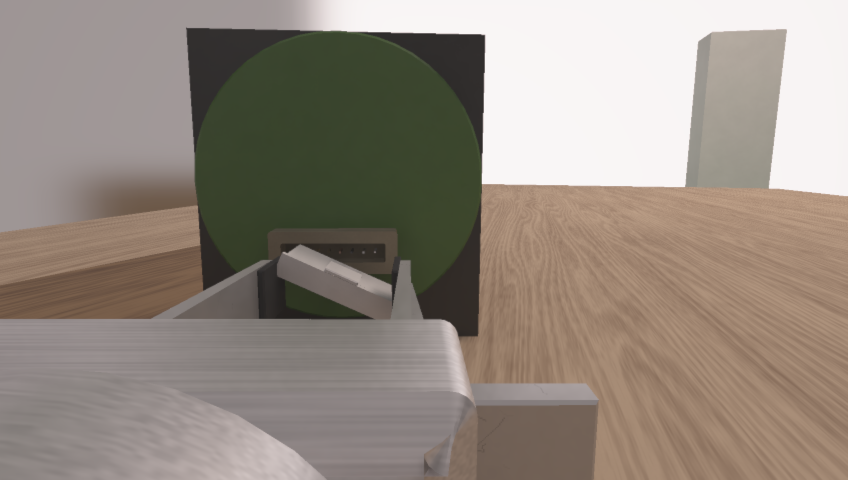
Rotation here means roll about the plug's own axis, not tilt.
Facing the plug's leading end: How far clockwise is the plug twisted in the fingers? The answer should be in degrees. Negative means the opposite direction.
-24.6
